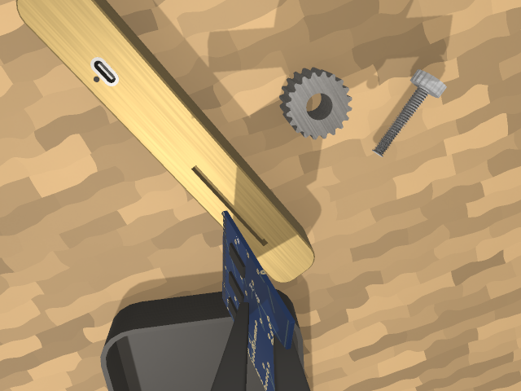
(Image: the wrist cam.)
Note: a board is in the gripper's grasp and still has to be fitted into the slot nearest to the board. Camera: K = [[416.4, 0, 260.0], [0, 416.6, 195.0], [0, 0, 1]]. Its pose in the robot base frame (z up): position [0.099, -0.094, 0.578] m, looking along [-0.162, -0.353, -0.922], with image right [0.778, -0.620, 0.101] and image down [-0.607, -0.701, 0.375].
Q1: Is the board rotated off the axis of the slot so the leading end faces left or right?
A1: Left
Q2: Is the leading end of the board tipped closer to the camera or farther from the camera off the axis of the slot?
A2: Closer
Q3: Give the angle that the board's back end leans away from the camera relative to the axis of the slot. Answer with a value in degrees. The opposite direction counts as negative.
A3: +13.1
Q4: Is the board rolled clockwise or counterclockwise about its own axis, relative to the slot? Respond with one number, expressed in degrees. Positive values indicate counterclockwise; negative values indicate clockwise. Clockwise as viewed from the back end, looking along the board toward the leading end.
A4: -38.7
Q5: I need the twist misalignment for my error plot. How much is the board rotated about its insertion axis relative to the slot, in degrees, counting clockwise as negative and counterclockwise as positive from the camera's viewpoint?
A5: -38.7°
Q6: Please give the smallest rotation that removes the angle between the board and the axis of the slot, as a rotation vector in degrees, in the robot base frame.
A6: [-21, -7, 0]
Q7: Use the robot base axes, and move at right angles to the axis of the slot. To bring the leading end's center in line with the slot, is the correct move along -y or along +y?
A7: +y
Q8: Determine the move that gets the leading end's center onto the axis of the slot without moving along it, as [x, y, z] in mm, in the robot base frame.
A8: [12.2, 9.4, 0.0]
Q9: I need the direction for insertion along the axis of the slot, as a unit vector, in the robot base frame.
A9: [0.00, 0.00, -1.00]
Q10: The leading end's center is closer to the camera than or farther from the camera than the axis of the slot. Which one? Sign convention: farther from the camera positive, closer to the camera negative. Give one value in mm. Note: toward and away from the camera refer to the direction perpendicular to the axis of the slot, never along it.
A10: +14.9
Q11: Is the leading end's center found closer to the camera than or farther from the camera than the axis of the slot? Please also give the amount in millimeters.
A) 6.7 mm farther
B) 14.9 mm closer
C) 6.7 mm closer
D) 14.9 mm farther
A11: D
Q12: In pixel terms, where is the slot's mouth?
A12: [231, 207]
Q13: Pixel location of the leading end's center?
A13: [224, 257]
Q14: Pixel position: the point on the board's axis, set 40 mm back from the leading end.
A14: [265, 335]
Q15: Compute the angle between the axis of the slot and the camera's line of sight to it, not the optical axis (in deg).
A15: 23.8 degrees
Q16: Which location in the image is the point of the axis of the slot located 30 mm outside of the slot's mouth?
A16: [234, 242]
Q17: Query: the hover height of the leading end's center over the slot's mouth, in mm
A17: 14.4 mm
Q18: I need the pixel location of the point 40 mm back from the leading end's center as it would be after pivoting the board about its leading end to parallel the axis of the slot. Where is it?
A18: [227, 323]
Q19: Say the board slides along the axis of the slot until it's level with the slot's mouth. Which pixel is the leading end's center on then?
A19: [223, 239]
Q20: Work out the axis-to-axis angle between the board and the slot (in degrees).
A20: 21.9 degrees
